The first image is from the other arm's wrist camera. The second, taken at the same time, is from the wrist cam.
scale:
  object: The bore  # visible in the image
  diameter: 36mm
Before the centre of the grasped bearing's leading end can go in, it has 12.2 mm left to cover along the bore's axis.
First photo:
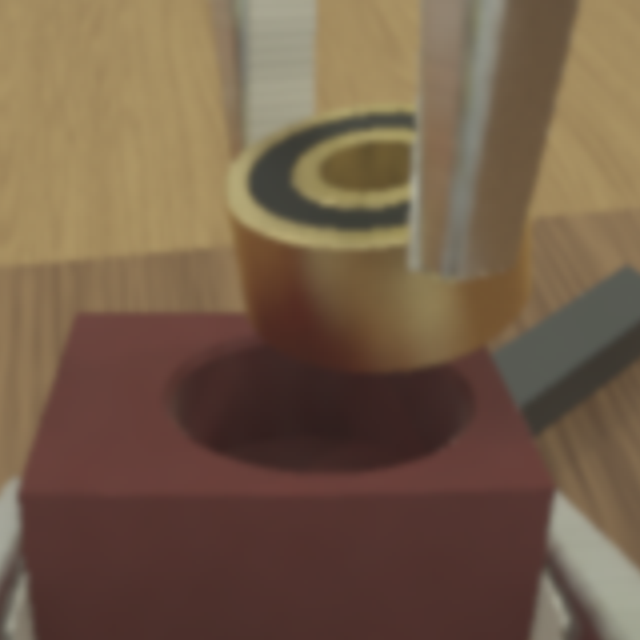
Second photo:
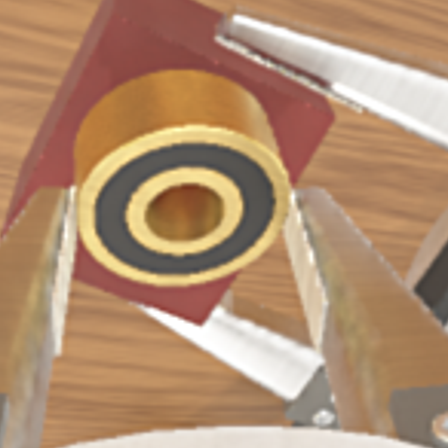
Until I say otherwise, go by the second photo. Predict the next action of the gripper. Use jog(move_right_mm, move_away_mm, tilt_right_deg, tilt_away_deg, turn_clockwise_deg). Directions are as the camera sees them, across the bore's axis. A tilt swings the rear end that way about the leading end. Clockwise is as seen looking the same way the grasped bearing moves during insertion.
jog(0.4, 9.9, -5, -13, 0)
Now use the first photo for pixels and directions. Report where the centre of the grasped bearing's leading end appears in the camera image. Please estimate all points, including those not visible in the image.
[387, 283]
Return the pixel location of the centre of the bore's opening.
[319, 393]
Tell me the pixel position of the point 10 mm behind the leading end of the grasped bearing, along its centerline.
[380, 212]
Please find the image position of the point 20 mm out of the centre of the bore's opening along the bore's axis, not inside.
[324, 237]
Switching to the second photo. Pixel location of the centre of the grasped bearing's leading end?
[173, 152]
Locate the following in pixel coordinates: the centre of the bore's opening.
[176, 170]
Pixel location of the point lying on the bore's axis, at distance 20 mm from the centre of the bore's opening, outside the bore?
[180, 221]
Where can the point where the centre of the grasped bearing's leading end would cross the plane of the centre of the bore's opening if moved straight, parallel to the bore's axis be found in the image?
[172, 125]
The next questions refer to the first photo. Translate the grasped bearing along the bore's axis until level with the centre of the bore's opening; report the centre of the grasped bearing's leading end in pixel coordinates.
[382, 373]
